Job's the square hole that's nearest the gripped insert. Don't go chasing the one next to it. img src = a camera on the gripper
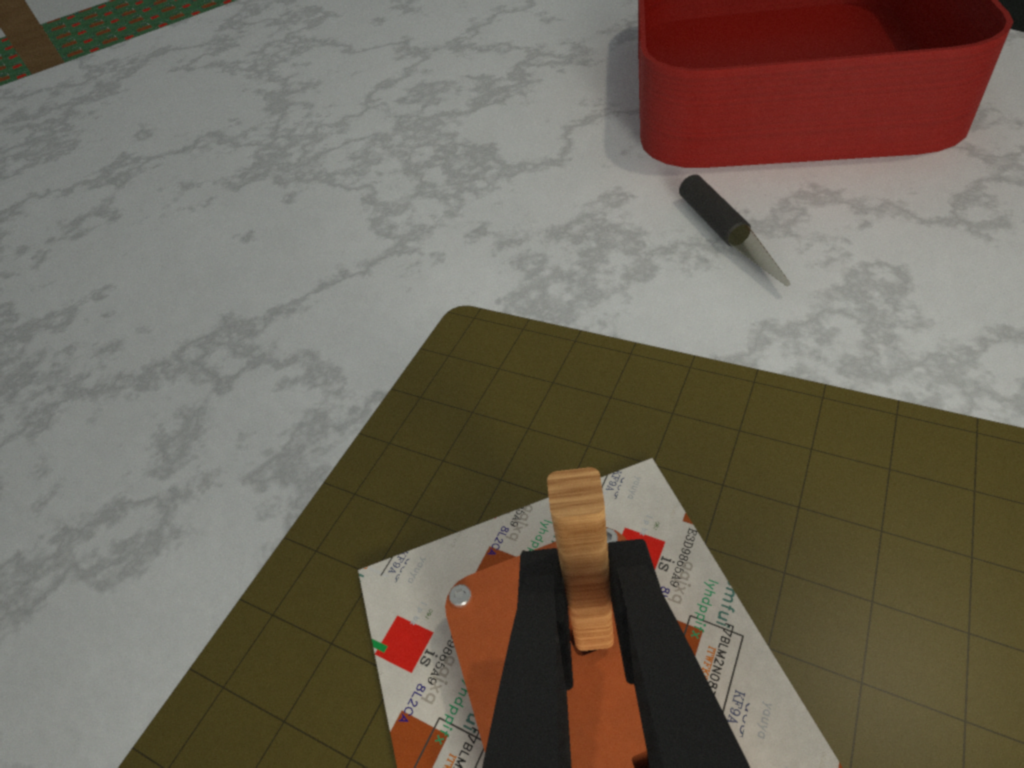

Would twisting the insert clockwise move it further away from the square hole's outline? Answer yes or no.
Yes
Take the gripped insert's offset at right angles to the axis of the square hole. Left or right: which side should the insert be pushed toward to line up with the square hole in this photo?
left
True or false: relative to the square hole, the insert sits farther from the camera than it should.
False
